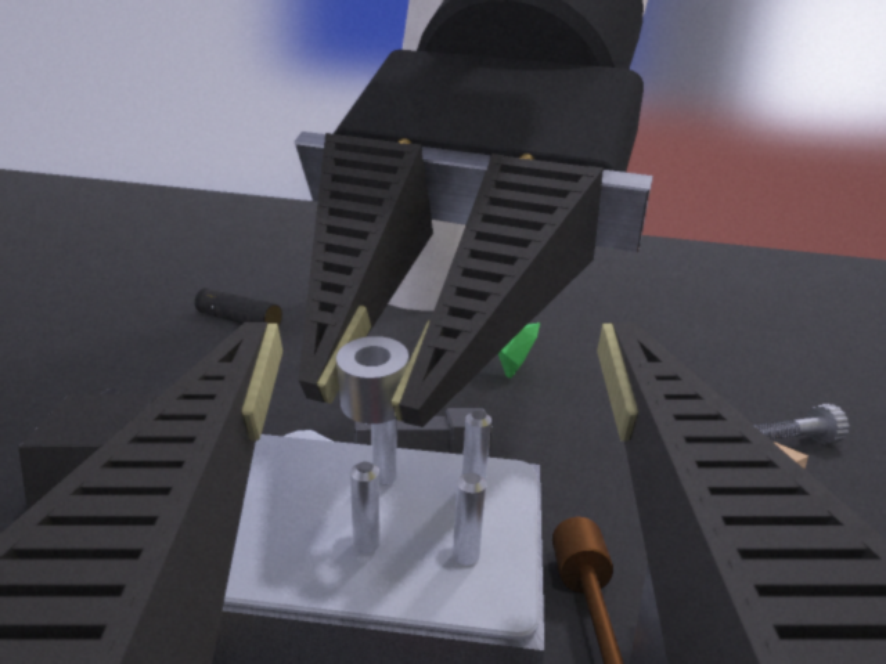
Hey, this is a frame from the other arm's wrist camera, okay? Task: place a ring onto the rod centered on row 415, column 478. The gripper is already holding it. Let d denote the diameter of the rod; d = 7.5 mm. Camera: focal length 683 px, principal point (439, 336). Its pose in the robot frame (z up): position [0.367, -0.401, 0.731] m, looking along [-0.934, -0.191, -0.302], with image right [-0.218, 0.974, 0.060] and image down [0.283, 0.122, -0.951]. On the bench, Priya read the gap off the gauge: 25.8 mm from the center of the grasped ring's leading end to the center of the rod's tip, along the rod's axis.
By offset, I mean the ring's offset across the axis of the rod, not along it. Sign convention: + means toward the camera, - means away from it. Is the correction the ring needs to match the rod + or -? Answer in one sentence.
The correction is -.

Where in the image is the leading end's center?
(375, 402)

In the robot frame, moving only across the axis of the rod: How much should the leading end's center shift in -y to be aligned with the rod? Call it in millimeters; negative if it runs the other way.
-19

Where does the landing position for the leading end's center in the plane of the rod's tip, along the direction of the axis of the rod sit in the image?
(375, 489)

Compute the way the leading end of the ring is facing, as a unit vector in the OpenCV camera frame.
[-0.01, 0.84, 0.55]

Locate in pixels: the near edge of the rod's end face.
(479, 419)

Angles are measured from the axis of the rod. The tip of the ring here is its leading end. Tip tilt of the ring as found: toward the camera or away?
As found, the tip is tilted 4° away from the camera.

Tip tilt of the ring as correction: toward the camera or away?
As correction, the tip should be tilted 4° toward the camera.

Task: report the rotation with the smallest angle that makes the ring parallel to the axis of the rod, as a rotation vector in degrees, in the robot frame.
[-1, -4, 0]

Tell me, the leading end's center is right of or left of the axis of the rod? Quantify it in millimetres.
left, 26 mm

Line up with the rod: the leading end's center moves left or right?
right

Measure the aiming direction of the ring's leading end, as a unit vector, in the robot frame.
[-0.27, -0.01, -0.96]

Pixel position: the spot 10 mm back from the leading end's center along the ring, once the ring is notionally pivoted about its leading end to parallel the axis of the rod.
(374, 365)

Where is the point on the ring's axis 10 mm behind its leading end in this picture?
(373, 366)

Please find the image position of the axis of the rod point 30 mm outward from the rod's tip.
(486, 323)

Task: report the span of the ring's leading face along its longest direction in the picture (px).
68 px

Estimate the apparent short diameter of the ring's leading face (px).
42 px

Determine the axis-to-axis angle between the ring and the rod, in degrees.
4 deg

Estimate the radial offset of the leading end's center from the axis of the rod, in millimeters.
42 mm
